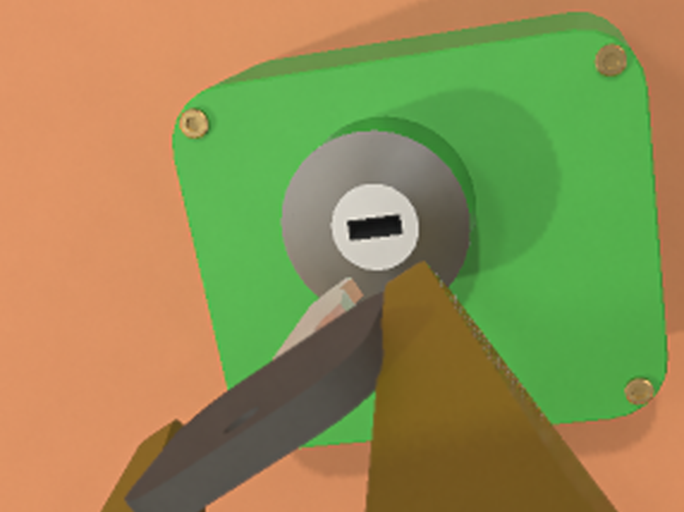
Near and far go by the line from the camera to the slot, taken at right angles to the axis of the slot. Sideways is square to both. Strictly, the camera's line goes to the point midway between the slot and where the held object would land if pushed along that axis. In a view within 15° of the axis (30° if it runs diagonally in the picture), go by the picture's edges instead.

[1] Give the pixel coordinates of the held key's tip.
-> (345, 291)
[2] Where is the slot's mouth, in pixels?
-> (374, 227)
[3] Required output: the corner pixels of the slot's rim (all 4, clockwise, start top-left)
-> (346, 220), (400, 213), (403, 234), (350, 241)
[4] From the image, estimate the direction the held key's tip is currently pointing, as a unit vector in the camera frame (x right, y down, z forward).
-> [0.12, -0.33, 0.94]
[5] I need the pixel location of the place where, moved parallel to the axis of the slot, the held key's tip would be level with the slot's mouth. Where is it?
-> (378, 231)
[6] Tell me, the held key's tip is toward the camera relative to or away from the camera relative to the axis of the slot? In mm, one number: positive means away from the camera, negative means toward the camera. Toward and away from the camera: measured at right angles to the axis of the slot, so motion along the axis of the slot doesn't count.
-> +0.2
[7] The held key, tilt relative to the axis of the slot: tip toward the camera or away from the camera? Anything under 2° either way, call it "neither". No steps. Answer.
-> away
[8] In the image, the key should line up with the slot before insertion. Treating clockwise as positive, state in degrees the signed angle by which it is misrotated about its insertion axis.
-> -26°
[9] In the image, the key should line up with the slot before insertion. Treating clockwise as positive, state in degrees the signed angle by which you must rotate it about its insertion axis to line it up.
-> +26°
